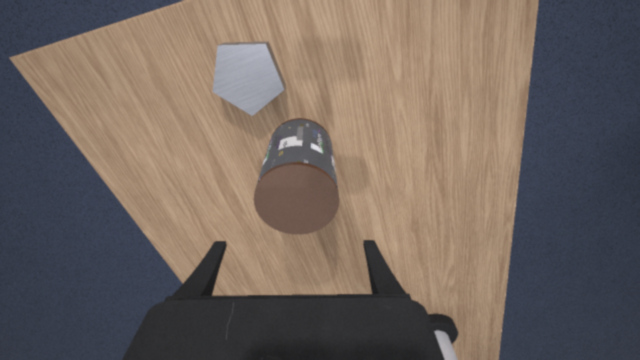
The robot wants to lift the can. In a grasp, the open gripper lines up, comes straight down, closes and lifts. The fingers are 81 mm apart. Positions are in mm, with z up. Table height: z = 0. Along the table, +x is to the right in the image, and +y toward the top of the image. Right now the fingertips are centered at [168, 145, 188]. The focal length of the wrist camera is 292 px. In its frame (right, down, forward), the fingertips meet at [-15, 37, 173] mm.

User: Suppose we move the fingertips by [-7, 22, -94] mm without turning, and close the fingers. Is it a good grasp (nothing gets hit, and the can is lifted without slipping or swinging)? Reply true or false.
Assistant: false

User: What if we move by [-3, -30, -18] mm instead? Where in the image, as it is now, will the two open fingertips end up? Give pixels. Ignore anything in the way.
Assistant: [235, 257] and [351, 256]

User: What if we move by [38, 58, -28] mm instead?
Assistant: [288, 132] and [429, 132]

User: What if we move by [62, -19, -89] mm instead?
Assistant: [325, 186] and [415, 186]

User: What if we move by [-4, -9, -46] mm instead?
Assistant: [239, 208] and [348, 208]

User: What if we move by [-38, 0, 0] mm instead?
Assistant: [161, 244] and [299, 243]

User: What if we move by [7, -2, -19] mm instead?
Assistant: [245, 224] and [369, 223]

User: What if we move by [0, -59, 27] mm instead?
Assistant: [231, 344] and [362, 342]

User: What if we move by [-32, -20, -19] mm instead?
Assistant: [191, 245] and [310, 244]
